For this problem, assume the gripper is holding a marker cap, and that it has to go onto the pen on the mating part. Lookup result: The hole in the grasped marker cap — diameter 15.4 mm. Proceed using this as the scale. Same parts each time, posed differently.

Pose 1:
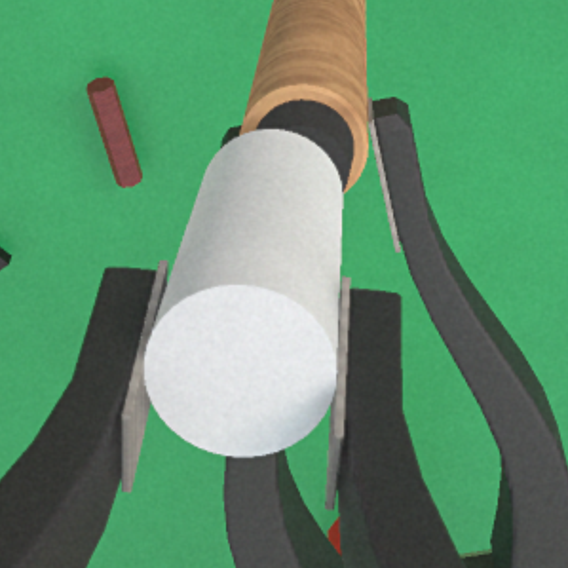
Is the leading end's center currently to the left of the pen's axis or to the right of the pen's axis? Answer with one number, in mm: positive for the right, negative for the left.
-3
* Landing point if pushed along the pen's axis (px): (273, 186)

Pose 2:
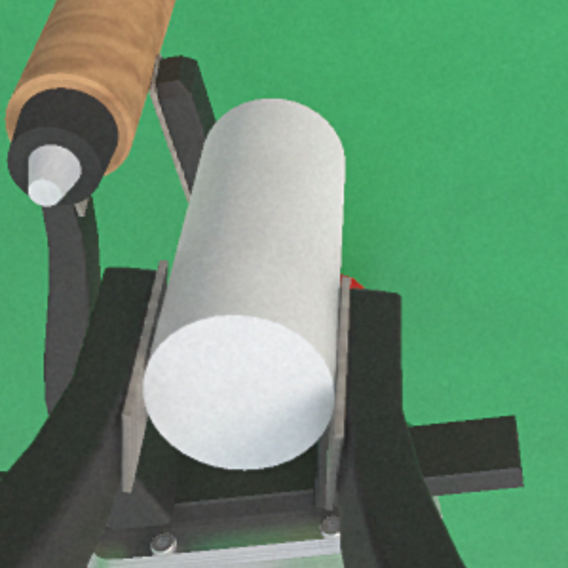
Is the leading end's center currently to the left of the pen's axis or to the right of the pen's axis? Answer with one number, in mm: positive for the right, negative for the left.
27
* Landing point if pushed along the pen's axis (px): (276, 141)

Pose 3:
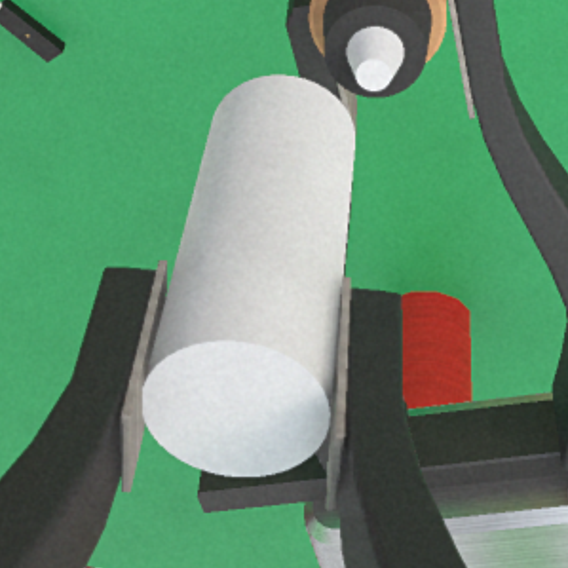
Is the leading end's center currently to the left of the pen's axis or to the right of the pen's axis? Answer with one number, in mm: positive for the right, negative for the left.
-10
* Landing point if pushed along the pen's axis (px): (285, 127)

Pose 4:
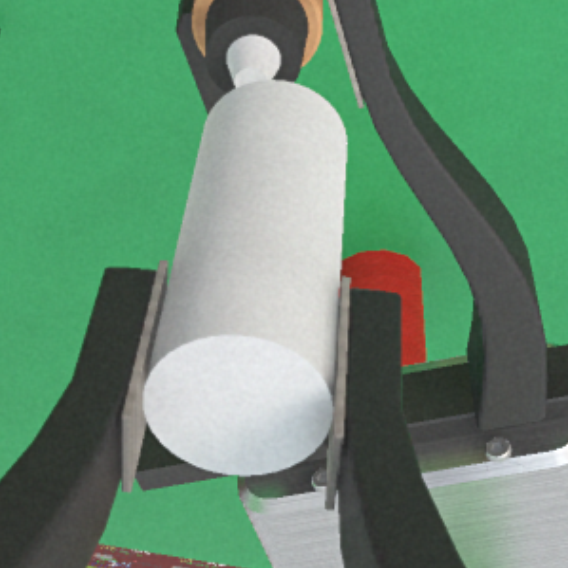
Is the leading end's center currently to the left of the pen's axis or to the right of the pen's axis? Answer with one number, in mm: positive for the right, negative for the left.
4
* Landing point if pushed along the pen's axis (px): (278, 100)

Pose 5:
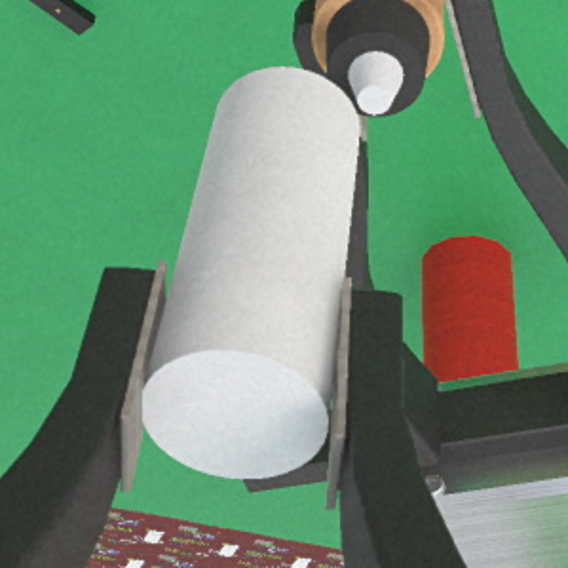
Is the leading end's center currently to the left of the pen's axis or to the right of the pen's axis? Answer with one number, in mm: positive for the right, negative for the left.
-10
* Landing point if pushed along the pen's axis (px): (292, 96)

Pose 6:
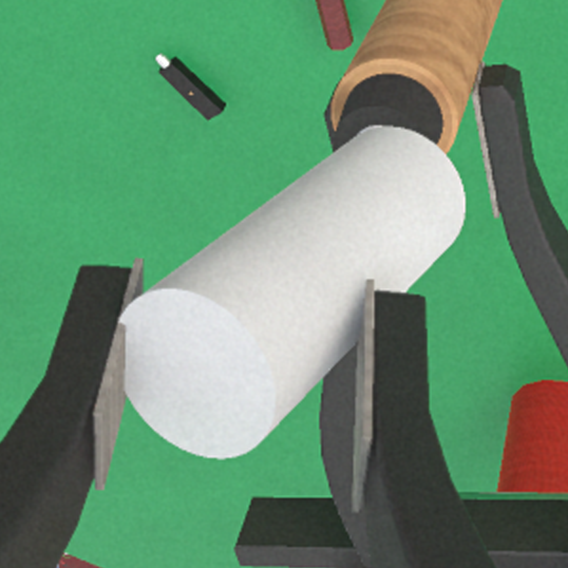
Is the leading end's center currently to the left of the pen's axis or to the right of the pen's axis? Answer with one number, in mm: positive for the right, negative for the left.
4
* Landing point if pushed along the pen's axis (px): (411, 163)
